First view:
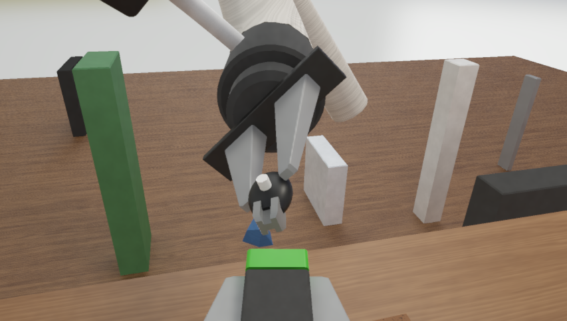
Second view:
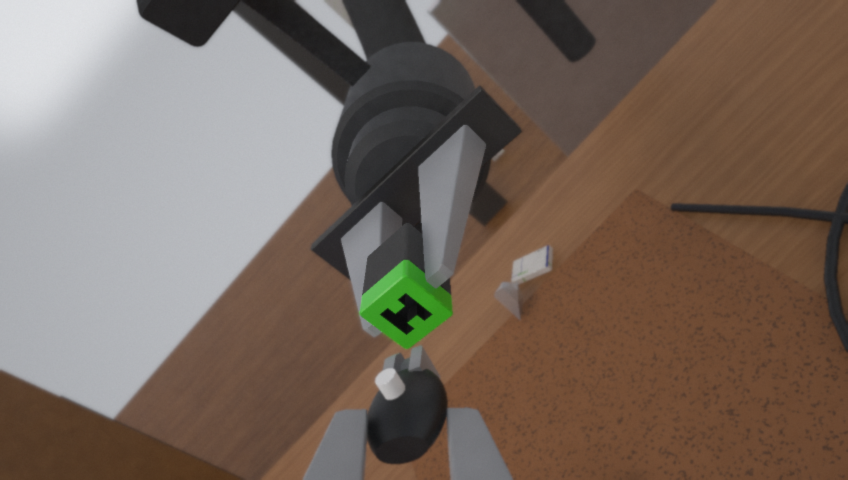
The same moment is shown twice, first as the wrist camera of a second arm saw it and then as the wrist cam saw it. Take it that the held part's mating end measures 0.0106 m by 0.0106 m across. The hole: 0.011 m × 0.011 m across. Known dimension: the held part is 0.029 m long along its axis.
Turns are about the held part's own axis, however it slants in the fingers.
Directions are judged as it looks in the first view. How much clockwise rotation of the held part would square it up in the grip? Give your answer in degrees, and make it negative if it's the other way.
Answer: -27
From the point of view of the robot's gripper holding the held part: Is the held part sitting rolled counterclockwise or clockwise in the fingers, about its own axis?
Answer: Counterclockwise
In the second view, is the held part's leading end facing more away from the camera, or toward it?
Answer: Away
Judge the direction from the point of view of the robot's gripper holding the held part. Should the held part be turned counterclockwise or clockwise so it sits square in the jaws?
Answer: Clockwise
